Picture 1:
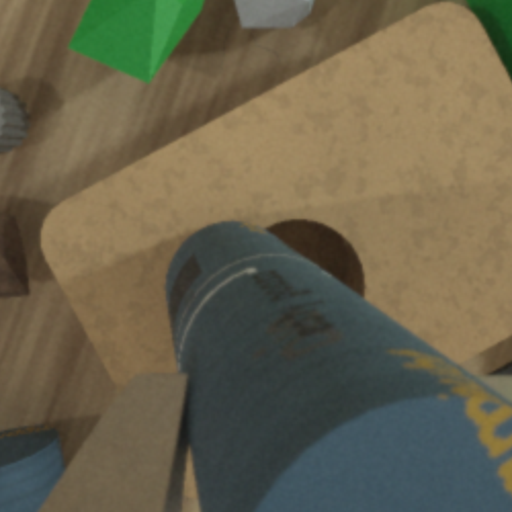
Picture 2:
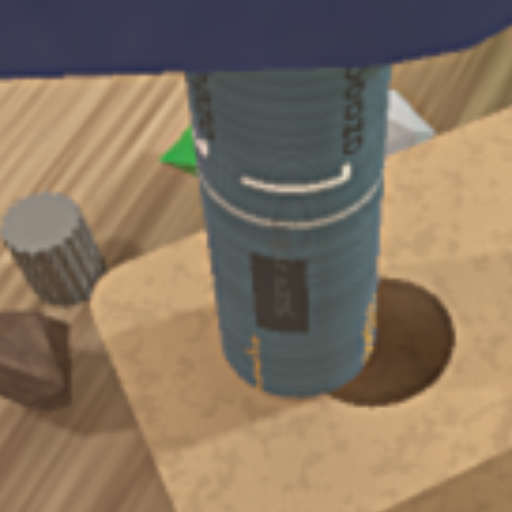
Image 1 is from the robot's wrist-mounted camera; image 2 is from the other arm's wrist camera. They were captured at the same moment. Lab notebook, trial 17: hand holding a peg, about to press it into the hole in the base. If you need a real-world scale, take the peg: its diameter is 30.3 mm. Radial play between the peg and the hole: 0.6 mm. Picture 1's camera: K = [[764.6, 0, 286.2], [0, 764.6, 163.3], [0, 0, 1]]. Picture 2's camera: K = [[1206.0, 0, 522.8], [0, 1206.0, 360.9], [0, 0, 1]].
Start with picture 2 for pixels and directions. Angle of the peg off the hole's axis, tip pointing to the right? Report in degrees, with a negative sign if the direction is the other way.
-8
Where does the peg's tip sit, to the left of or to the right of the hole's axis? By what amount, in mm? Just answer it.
left, 15.0 mm
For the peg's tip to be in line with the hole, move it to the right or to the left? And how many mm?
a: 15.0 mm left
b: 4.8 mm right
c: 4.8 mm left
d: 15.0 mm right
d
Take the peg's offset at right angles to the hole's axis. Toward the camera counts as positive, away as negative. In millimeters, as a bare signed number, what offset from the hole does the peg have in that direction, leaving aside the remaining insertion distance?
-4.8
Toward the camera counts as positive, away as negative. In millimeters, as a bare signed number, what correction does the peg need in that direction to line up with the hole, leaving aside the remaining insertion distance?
4.8
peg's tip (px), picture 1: (231, 285)
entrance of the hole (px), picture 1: (298, 285)
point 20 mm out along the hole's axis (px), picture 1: (304, 302)
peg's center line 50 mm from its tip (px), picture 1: (266, 341)
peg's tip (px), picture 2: (297, 332)
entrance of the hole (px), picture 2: (377, 340)
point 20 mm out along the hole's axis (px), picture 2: (365, 281)
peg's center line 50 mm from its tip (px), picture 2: (292, 169)
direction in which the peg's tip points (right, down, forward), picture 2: [-0.14, 0.52, 0.84]
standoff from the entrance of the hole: 2.4 mm
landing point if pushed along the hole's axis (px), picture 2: (299, 338)
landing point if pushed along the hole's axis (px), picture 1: (231, 284)
